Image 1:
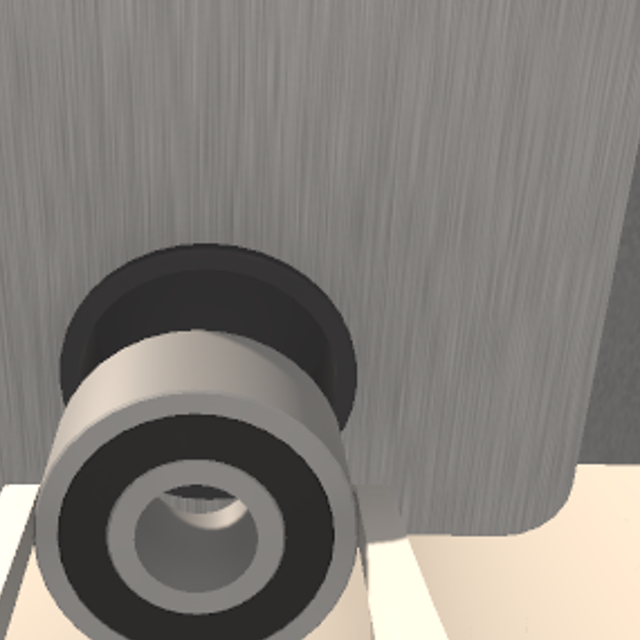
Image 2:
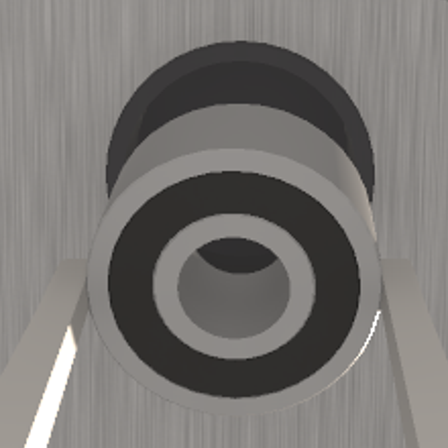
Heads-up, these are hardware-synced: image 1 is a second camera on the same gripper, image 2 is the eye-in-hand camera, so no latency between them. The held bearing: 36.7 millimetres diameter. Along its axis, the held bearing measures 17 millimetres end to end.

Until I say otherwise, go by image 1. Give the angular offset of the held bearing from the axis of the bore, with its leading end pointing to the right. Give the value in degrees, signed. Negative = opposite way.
-1
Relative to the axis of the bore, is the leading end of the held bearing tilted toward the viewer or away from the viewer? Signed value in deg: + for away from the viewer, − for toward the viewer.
9
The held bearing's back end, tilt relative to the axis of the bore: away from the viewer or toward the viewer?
Toward
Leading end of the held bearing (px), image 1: [199, 465]
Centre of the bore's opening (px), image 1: [208, 383]
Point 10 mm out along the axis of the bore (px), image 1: [205, 424]
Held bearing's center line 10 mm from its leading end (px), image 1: [197, 506]
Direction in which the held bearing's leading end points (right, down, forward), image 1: [-0.01, -0.33, 0.94]
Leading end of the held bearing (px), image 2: [239, 228]
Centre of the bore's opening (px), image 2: [240, 176]
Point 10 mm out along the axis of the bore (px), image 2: [239, 191]
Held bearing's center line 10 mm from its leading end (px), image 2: [236, 261]
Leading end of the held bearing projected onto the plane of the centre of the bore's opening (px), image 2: [242, 190]
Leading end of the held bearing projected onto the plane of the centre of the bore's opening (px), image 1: [205, 370]
